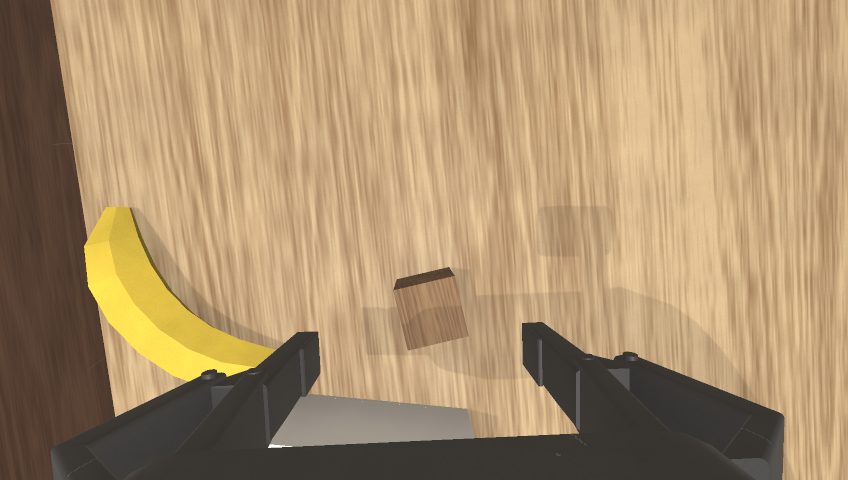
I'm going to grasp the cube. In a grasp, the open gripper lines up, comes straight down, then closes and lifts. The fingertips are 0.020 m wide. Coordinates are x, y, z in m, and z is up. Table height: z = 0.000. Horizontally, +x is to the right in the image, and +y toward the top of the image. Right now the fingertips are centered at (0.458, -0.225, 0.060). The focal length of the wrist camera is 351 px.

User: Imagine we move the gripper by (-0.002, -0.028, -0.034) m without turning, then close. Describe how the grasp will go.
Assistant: The fingers miss it, and close on air.

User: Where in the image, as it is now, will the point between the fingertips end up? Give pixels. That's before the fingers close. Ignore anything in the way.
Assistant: (417, 372)

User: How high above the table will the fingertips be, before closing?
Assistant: 0.026 m

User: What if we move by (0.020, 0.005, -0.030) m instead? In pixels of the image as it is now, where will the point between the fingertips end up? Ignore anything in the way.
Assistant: (456, 319)

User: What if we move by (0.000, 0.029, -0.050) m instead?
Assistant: (420, 272)
